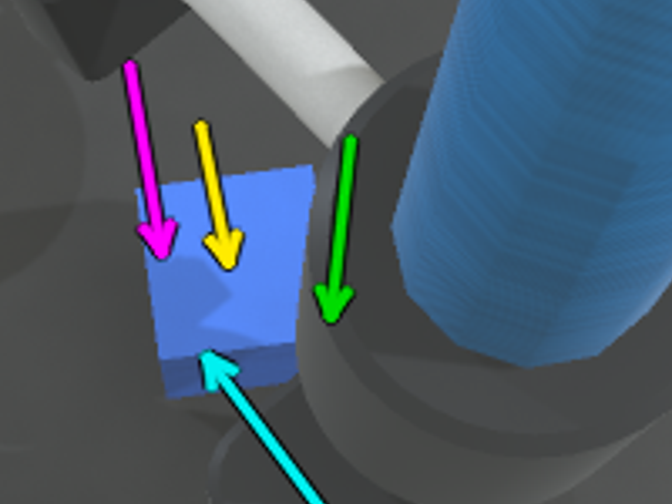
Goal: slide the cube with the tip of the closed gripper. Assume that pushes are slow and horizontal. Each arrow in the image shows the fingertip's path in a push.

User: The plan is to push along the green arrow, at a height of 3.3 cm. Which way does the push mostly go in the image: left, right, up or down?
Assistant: down

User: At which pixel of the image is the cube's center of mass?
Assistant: (236, 286)

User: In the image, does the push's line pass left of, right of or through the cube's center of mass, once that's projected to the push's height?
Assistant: Right of it

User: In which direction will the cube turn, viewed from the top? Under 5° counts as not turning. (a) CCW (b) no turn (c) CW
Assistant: c
